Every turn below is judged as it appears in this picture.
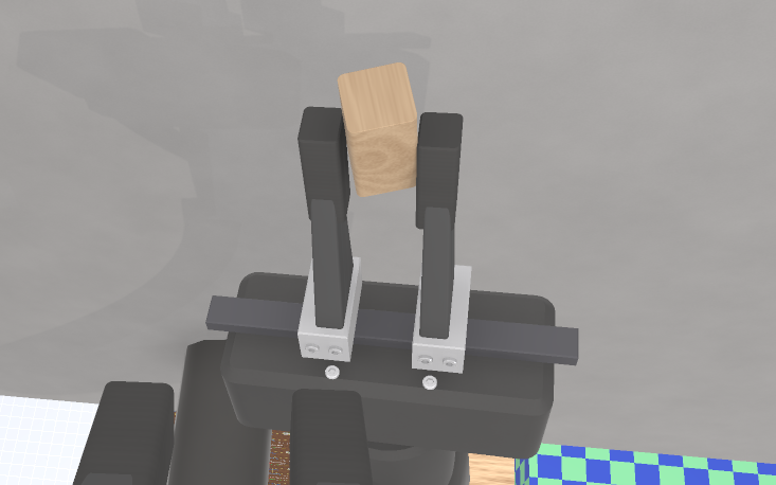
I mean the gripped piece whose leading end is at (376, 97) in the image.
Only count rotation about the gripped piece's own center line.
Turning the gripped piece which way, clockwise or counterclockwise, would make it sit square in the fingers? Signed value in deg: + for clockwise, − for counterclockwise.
17
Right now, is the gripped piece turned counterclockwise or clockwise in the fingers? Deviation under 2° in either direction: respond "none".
counterclockwise
